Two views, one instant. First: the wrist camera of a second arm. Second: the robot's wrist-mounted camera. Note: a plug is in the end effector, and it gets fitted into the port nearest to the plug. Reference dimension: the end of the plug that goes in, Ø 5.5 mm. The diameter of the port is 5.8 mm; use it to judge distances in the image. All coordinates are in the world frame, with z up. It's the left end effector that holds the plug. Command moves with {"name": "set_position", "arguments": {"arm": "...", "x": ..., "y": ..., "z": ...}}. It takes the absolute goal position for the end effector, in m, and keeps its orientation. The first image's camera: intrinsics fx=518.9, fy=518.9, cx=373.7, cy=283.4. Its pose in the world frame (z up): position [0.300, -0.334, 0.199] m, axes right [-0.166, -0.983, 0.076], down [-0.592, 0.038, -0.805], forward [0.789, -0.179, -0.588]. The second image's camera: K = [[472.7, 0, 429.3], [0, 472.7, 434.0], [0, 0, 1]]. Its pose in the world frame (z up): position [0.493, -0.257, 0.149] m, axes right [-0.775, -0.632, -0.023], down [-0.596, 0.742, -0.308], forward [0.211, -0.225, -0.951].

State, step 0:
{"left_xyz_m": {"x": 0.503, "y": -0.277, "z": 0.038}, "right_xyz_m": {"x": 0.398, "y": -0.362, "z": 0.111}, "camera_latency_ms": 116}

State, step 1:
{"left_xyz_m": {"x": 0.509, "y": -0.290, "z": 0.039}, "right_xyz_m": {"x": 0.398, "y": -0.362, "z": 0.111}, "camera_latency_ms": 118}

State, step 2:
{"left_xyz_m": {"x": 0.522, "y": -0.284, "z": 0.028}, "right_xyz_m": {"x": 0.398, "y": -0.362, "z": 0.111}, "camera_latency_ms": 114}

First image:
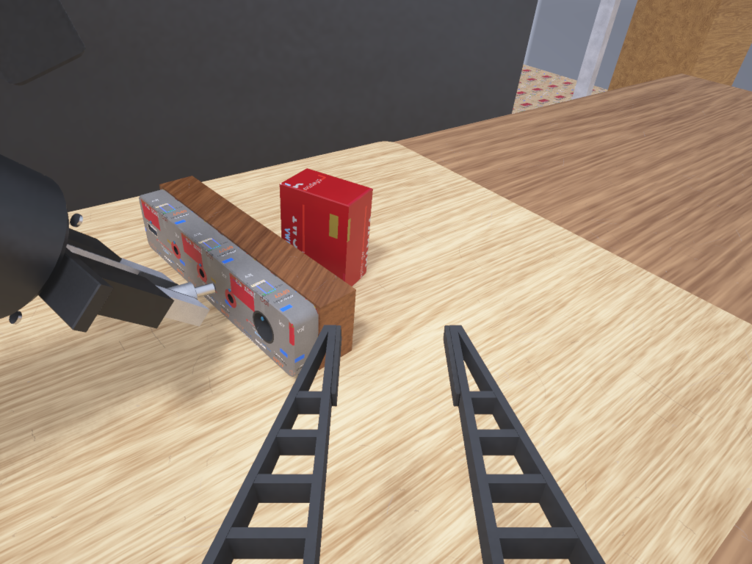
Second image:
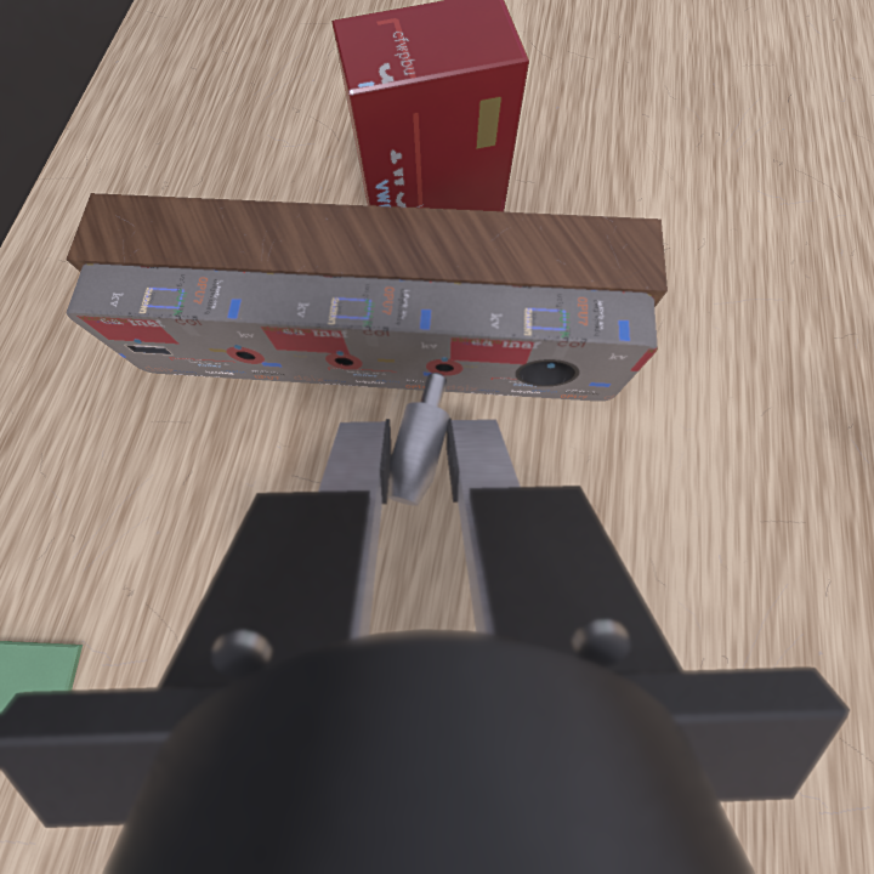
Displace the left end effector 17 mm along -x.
{"name": "set_position", "arguments": {"arm": "left", "x": 0.505, "y": -0.284, "z": 0.028}}
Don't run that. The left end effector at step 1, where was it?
{"x": 0.509, "y": -0.290, "z": 0.039}
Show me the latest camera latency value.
114 ms
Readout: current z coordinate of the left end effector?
0.028 m
